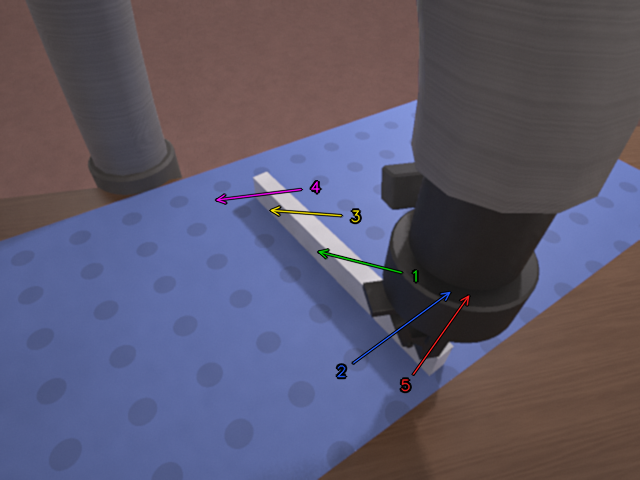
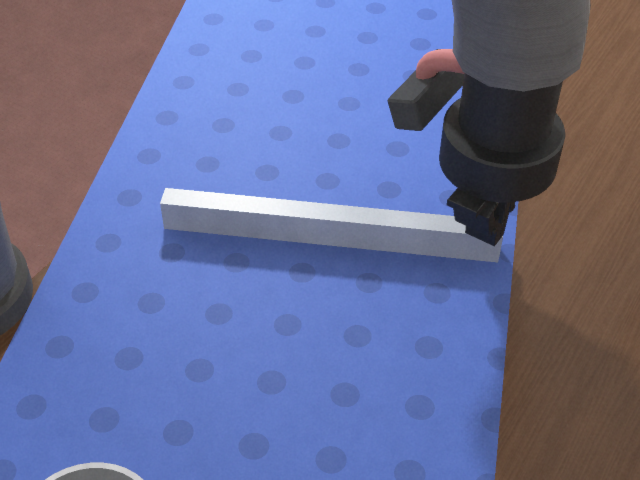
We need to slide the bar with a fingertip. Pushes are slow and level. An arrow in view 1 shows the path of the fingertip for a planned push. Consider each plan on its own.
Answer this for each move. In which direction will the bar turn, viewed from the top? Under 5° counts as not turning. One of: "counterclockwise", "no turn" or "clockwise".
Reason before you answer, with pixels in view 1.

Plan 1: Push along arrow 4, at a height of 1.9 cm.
Center of mass: (334, 256)
Path: (301, 189) to (217, 200)
Looking along the push, its line passes 8.9 cm right of the center of mass.
Pushing on the right turns it counterclockwise.
Answer: counterclockwise

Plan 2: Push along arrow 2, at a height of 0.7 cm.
Center of mass: (334, 256)
Path: (353, 363) to (449, 292)
Looking along the push, its line passes 8.4 cm right of the center of mass.
Pushing on the right turns it counterclockwise.
Answer: counterclockwise
